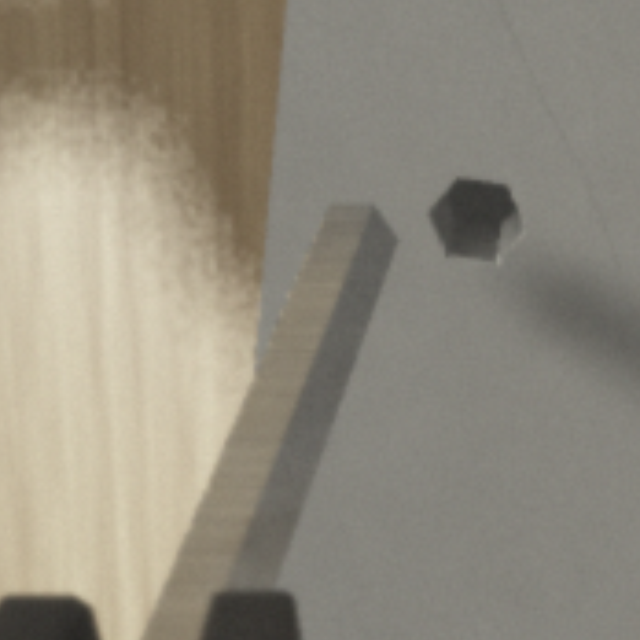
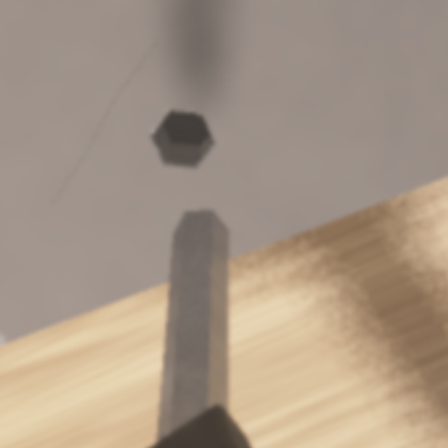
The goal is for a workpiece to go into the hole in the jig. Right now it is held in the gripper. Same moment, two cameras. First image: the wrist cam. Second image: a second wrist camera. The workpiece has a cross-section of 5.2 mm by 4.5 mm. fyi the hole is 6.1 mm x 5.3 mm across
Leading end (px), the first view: [356, 236]
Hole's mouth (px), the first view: [477, 221]
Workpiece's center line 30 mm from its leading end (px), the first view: [254, 495]
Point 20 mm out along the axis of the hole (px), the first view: [455, 362]
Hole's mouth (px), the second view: [183, 138]
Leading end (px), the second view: [200, 231]
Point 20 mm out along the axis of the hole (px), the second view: [161, 214]
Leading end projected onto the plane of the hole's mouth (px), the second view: [206, 205]
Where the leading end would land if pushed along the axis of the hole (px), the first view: [368, 193]
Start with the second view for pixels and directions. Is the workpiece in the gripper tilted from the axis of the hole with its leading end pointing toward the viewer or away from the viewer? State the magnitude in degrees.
Toward, 1.2°
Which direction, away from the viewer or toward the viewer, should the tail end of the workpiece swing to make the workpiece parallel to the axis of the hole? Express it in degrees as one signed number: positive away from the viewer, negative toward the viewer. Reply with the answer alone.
-1.2
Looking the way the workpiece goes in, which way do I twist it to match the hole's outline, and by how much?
Clockwise, 11.3°
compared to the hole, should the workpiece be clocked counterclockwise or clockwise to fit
clockwise
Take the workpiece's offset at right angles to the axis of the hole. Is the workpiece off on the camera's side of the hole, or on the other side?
the other side
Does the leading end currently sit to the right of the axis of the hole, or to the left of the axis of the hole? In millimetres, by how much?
Right, 3.7 mm
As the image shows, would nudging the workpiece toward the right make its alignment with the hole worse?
Yes
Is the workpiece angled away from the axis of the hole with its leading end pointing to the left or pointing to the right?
Left
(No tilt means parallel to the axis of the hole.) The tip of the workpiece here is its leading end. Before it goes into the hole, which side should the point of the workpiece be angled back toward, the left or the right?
It should be angled back toward the right.
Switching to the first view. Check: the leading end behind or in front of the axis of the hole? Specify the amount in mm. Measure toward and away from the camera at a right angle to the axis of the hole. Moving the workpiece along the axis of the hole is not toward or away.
In front, 0.1 mm
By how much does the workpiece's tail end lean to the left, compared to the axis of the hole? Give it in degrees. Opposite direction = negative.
+3.1
